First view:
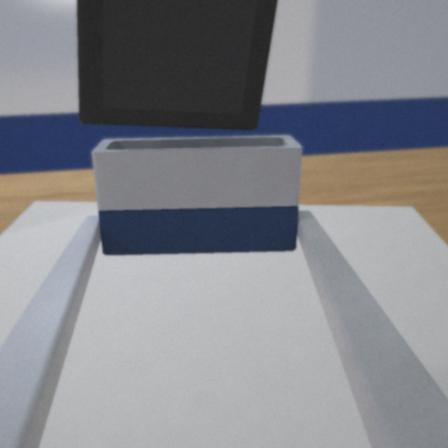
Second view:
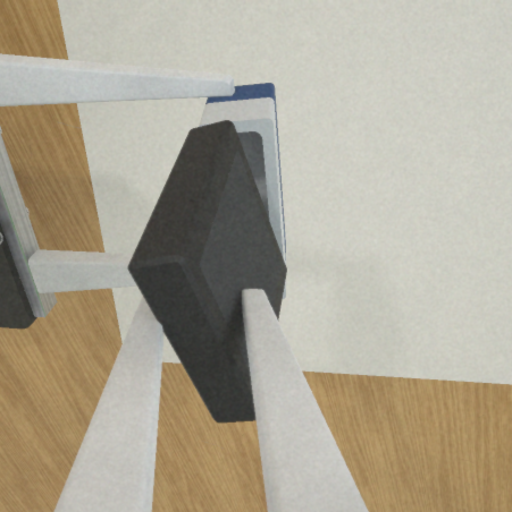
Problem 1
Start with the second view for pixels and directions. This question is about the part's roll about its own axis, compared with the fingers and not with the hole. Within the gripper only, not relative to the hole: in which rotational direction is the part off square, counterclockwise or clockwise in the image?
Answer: Counterclockwise

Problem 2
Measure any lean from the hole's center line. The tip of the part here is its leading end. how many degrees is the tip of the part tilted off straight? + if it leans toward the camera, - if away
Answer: +8°

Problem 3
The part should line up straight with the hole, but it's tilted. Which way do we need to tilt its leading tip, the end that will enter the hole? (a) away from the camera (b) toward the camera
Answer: a

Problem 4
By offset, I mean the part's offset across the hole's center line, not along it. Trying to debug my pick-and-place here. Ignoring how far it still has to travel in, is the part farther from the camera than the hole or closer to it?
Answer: Closer

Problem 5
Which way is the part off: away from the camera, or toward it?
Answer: toward

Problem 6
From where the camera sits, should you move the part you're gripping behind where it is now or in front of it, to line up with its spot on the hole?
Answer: Behind

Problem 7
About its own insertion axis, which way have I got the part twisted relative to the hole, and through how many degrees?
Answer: Counterclockwise, through 12 degrees.

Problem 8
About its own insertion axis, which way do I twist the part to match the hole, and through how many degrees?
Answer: Clockwise, through 12 degrees.

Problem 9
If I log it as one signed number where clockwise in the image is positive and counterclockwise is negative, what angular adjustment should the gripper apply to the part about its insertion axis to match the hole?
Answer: 12°

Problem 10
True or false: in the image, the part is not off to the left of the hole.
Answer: False

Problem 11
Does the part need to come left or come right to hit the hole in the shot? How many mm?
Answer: Right, 1.5 mm

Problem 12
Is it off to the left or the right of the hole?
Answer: left

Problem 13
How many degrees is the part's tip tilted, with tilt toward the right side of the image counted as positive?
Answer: 5°

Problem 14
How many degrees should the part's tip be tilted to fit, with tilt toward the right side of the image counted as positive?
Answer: -5°
